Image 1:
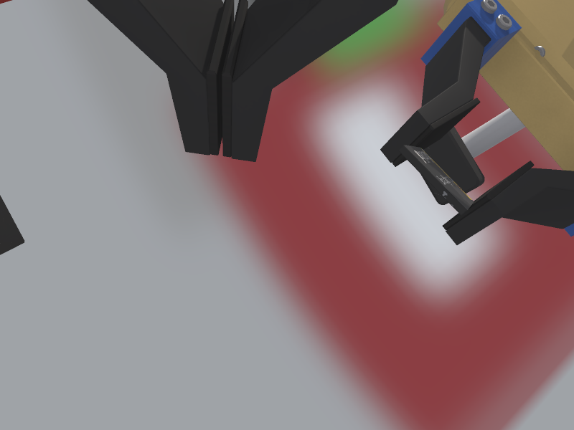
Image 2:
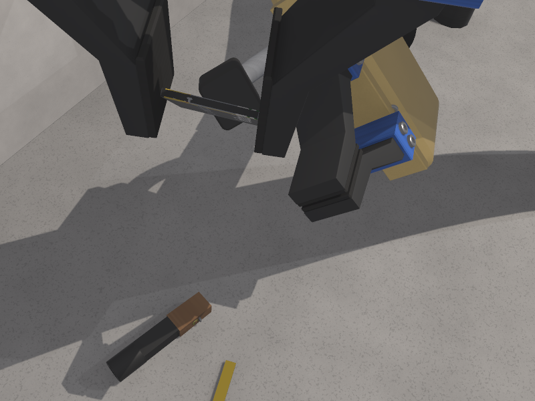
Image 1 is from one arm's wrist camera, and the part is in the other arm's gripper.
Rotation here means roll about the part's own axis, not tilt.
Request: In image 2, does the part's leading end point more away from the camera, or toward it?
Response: Away

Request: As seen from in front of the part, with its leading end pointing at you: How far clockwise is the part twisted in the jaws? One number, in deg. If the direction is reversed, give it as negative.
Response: -5

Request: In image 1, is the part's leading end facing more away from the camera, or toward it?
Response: Toward

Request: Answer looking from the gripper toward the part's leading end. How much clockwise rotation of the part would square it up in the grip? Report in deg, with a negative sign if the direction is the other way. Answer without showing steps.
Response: -5

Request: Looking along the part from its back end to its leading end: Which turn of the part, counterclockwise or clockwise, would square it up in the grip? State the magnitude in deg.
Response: Counterclockwise, 5 deg

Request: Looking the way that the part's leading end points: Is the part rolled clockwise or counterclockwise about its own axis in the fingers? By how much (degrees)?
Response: Clockwise, 5 deg
